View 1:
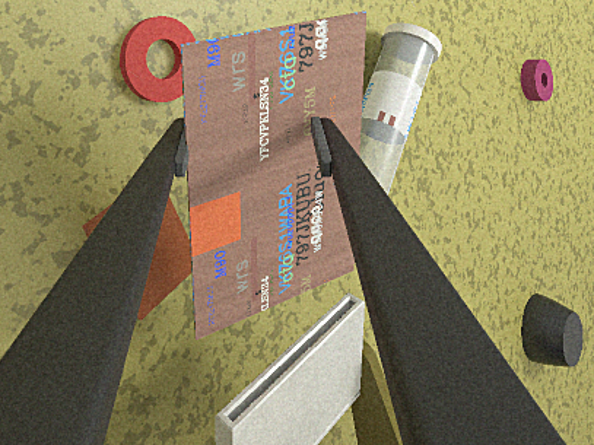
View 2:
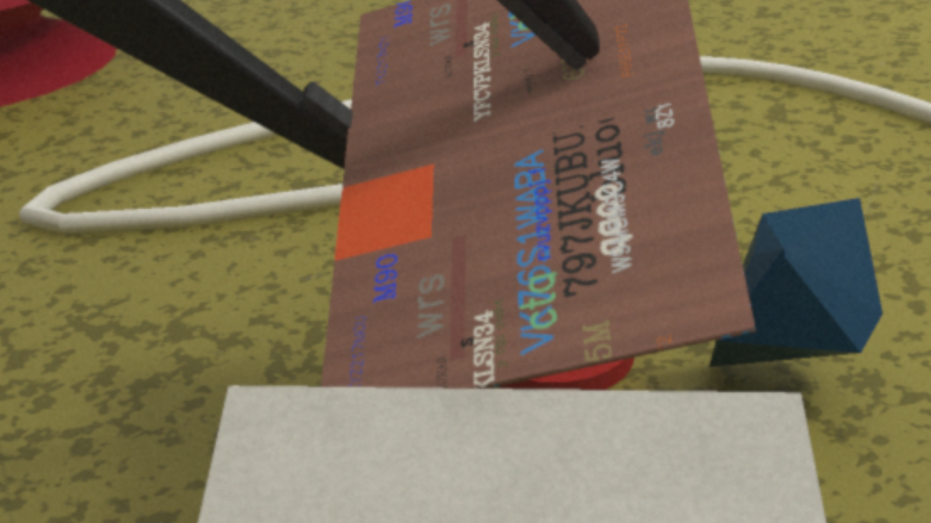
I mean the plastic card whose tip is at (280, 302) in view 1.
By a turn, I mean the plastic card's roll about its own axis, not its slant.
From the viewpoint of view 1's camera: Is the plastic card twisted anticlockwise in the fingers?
yes
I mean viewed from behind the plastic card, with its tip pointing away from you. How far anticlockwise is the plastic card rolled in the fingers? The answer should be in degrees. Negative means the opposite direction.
28
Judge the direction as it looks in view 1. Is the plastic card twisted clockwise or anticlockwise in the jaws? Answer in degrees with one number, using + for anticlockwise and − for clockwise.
28
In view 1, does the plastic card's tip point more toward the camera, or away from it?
away
